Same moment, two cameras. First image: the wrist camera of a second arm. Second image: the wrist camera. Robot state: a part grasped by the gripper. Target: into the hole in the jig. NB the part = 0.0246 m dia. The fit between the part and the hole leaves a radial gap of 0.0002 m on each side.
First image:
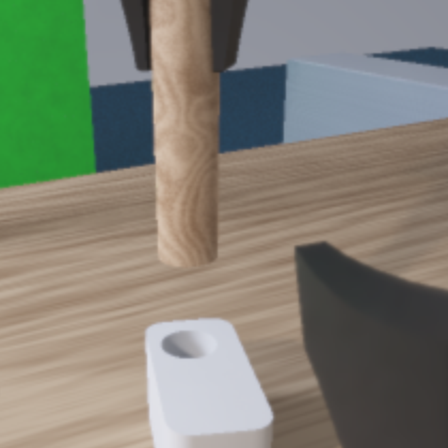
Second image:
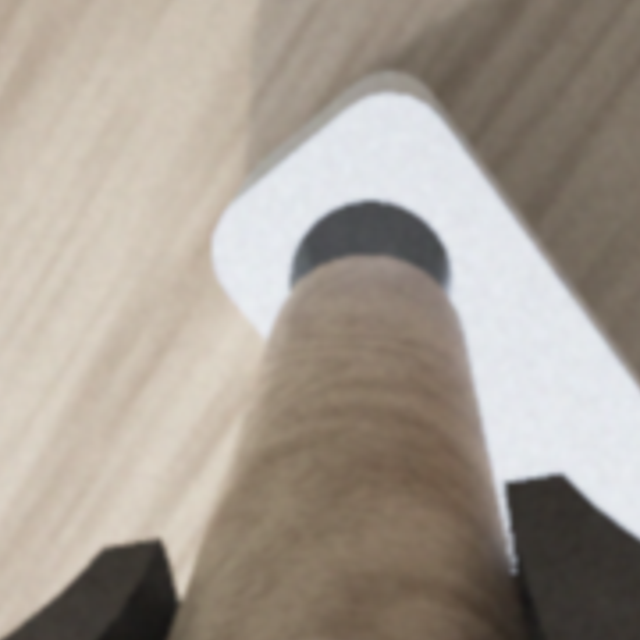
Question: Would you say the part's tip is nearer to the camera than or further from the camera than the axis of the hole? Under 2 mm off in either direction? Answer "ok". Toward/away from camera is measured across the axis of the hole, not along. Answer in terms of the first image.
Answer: ok
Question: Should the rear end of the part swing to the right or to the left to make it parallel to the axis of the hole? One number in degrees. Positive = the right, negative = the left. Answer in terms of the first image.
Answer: 0
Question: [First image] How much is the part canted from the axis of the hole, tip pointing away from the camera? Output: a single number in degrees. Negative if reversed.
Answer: 0
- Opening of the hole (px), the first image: x=188, y=344
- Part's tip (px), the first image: x=188, y=255
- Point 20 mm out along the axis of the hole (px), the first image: x=188, y=303
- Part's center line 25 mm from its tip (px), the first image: x=187, y=197
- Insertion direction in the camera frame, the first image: [0.05, 0.89, 0.44]
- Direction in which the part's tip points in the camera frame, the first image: [0.05, 0.89, 0.44]
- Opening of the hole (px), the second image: x=370, y=283
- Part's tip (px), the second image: x=367, y=356
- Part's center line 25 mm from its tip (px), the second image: x=363, y=417
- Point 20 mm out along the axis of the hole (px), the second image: x=369, y=314
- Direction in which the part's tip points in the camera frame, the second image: [0.04, -0.39, 0.92]
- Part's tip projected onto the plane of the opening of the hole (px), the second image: x=370, y=283
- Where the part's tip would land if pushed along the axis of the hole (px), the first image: x=189, y=343
